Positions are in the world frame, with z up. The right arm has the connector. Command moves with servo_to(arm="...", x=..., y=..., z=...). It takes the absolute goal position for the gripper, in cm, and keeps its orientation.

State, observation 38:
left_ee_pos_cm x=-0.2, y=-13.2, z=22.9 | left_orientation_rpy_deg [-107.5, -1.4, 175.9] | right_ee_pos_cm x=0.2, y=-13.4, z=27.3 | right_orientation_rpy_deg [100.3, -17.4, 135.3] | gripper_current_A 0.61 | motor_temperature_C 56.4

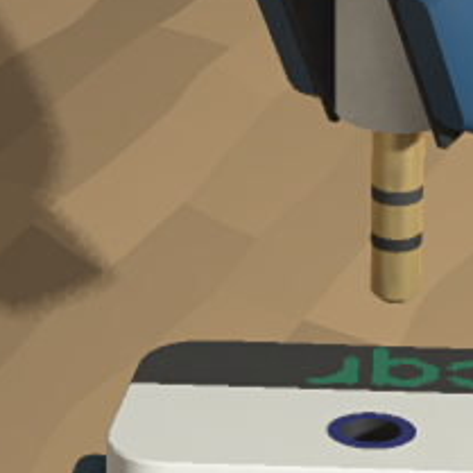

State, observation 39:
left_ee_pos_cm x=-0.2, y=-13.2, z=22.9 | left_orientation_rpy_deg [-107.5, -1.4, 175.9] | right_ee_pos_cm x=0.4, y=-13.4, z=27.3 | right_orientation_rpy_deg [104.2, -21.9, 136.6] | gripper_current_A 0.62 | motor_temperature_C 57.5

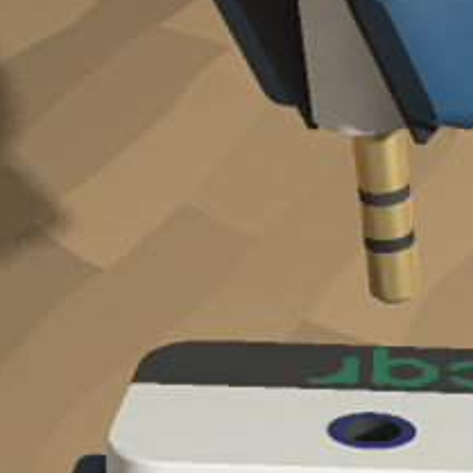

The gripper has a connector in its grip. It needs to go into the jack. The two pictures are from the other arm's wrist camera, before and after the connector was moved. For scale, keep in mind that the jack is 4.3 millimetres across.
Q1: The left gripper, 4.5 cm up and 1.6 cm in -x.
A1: servo_to(arm="left", x=-1.8, y=-13.2, z=27.4)
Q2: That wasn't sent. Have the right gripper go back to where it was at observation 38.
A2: servo_to(arm="right", x=0.2, y=-13.4, z=27.3)
